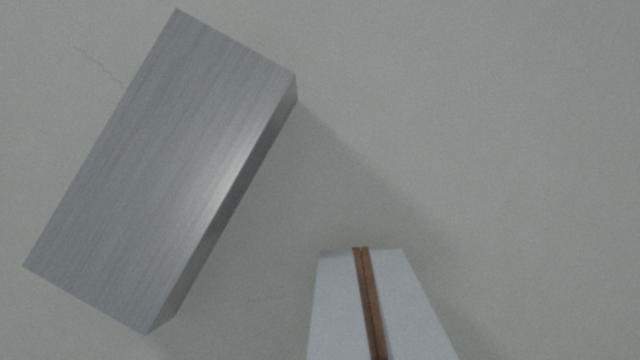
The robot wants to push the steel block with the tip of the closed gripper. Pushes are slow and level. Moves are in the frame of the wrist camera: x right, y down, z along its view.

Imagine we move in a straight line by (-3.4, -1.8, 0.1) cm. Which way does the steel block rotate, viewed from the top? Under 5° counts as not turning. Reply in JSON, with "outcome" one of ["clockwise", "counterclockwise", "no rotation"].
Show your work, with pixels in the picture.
The push goes from (359, 272) to (198, 186).
In the picture, it goes mostly left.
The center of mass is at (175, 174). Projected to the push's height, it's at (182, 176).
The push's line passes through the center of mass.
Pushing left, through the center of mass, slides it with almost no turn.
Answer: {"outcome": "no rotation"}

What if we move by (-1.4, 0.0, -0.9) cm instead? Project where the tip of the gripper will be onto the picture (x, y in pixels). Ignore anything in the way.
(292, 279)
